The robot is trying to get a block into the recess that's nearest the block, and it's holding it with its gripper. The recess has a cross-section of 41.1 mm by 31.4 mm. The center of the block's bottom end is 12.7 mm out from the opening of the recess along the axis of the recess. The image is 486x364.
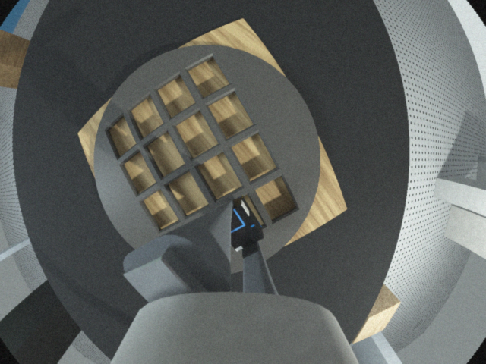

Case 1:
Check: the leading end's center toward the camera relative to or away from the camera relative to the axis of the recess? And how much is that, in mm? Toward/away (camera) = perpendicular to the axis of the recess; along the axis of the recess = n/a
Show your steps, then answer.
Leading end at (239, 217), recess at (243, 217)
Gap along the axis ≈ 12.7 mm
Pushed straight in, it lands at (239, 213)
Its miss has a component of 4.4 px toward the camera
Scale that way ≈ 0.87 px/mm
Offset = 4.4 / 0.87 = 5.1 mm
Answer: toward, 5.1 mm
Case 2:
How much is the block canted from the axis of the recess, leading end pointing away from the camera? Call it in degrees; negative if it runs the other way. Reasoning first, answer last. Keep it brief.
If it were straight, the block would be seen about 22° from end-on
It's seen about 24° from end-on
Its rear end leans 24 - 22 = 2° away from the camera, so its leading end points toward the camera
Answer: -2
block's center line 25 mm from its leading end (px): (238, 229)
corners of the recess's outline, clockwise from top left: (220, 208), (247, 194), (264, 226), (239, 238)
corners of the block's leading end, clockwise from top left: (217, 209), (241, 195), (260, 225), (237, 237)
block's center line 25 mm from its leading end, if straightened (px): (239, 228)
